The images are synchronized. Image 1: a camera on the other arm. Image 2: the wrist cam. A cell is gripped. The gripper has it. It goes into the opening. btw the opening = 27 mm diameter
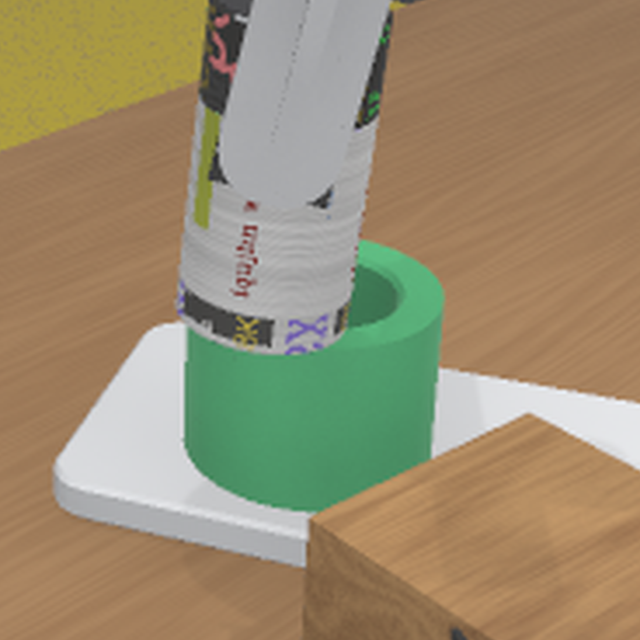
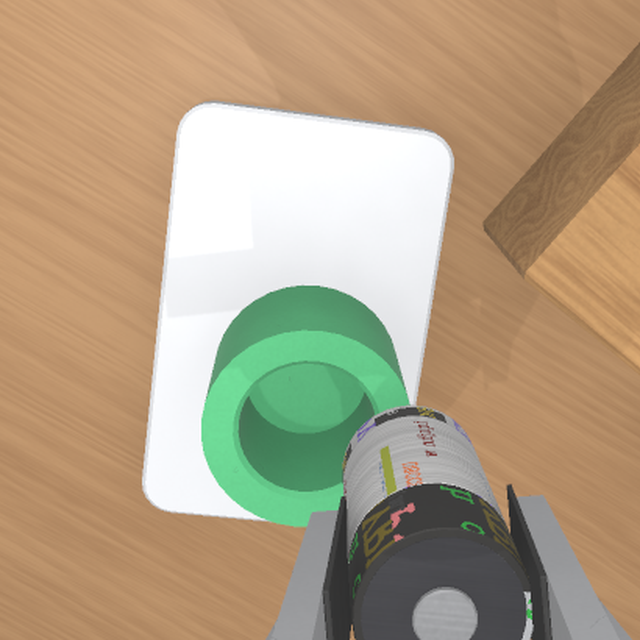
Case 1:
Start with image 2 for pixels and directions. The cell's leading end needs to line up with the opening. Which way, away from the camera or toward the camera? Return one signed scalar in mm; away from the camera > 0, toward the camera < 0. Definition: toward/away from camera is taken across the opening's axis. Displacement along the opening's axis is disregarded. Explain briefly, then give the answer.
Image 2: tip at [409, 469], opening at [307, 430]
Image 1: tip at [260, 314], opening at [314, 286]
Let g be the gap along the axis, d the offset away from image 2's camera, and s the offset to the right in image 2
s ≈ 18.6 mm
In image 2 it looks 7.8 mm out along the axis: 0.43 g + 0.9 d - 0.1 s = 7.8
In image 1 it looks -4.7 mm out along the axis: 0.89 g - 0.02 d - 0.45 s = -4.7
Solving: g = 4.3 mm, d = 8.7 mm
Answer: -8.7

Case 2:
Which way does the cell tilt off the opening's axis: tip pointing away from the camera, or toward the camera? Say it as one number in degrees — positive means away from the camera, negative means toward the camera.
4

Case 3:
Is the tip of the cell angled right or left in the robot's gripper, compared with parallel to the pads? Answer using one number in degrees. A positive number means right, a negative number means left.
-4
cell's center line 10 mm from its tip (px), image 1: [268, 255]
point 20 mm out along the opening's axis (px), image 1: [320, 174]
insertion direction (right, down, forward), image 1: [0.02, 0.93, 0.38]
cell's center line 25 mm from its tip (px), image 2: [424, 531]
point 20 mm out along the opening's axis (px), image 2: [308, 481]
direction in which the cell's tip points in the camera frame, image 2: [-0.04, -0.14, 0.99]
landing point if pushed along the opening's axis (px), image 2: [407, 458]
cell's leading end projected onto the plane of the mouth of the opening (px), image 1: [259, 339]
